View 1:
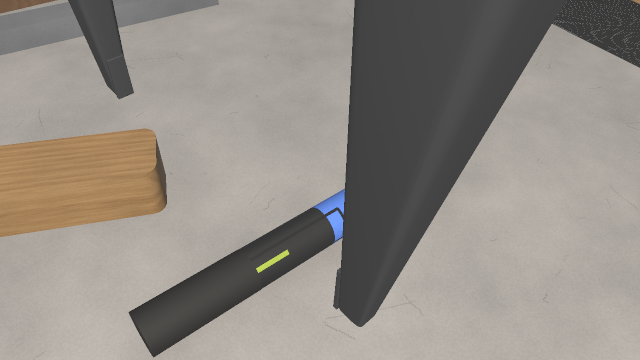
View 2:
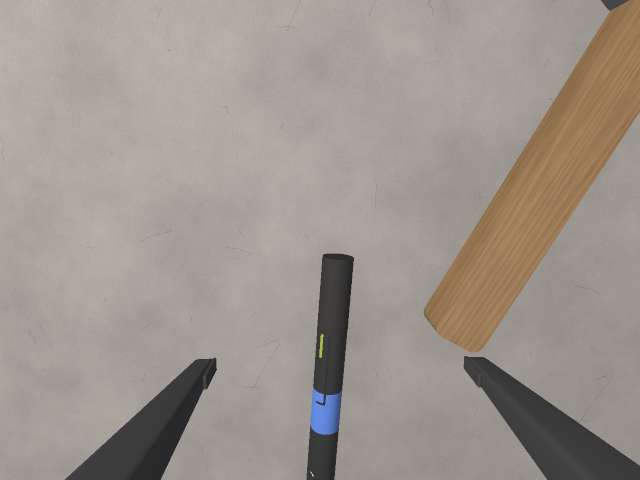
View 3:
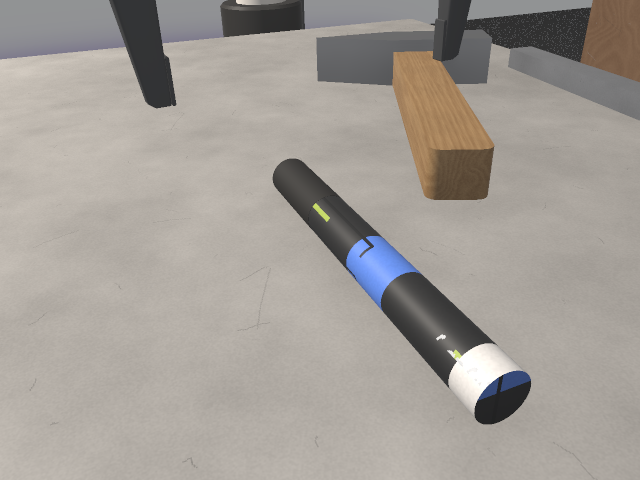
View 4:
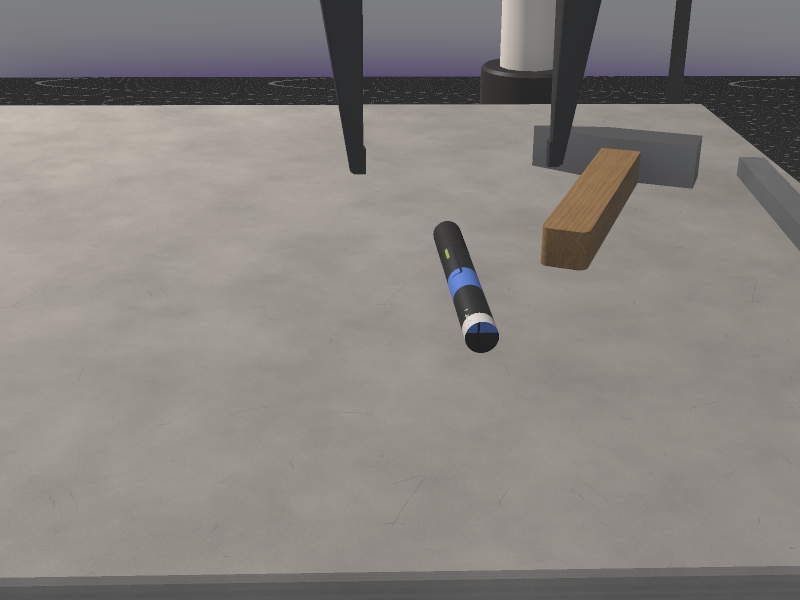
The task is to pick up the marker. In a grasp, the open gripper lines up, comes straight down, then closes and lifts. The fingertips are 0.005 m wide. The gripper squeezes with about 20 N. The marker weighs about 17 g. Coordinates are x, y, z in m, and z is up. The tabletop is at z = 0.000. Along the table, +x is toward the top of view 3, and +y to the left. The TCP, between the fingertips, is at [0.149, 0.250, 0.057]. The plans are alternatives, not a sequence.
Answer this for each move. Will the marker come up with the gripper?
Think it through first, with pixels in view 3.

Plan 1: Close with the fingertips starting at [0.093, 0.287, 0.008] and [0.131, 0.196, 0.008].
Open fingertips: [198, 297] and [475, 228]
Their height above the table: 0.008 m
Way in: clear.
The fingers overlap it by 0.009 m from their tips.
Width at the pads: 0.015 m
Once gripped, the pads press on it head-on.
Weight: about 17 g
Center of mass: [364, 253], 0.001 m horizontally from the middle of where it's gripped
The pads can hold that.
Answer: Yes.

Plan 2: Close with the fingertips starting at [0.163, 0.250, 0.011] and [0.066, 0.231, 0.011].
Open fingertips: [320, 185] and [398, 345]
Their height above the table: 0.011 m
Way in: a finger hits the marker at [314, 175].
Answer: No.

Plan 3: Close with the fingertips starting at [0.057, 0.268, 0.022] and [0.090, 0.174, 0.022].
Open fingertips: [244, 336] and [592, 251]
Their height above the table: 0.022 m
Way in: clear.
Between the pads: nothing. They close 0.006 m short of it.
Answer: No.

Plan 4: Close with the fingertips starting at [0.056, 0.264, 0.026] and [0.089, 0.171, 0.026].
Open fingertips: [257, 324] and [608, 240]
Their height above the table: 0.026 m
Way in: clear.
Between the pads: nothing. They close 0.010 m short of it.
Answer: No.
